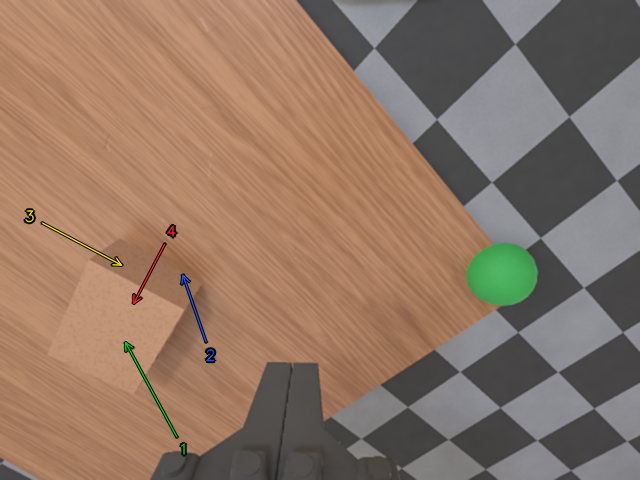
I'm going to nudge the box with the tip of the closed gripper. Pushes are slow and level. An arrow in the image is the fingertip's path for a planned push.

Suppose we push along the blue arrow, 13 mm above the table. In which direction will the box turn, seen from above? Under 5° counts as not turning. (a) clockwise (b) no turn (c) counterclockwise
c
